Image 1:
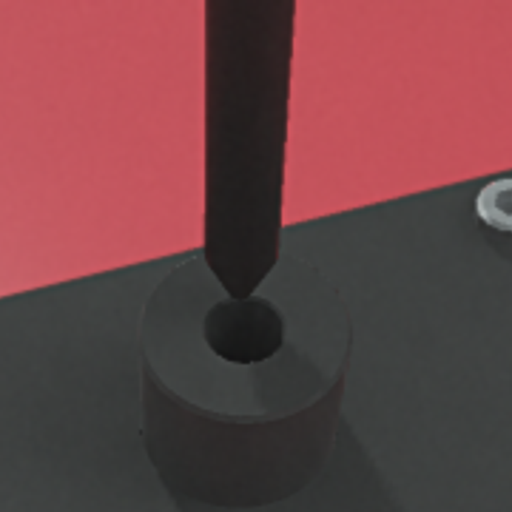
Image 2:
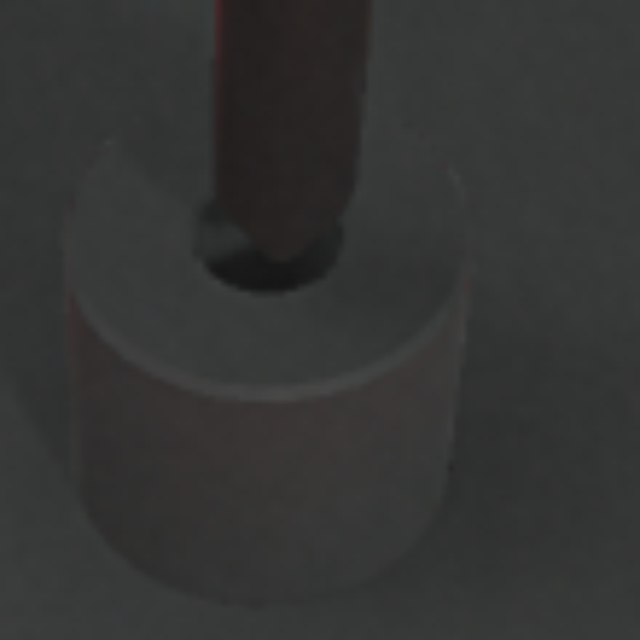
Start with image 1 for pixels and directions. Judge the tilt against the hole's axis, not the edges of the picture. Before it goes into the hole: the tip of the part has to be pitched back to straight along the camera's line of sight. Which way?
Away from the lens

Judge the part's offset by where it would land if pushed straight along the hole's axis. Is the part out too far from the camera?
Yes

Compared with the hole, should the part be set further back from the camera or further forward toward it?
Further forward

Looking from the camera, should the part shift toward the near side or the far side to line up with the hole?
Near side
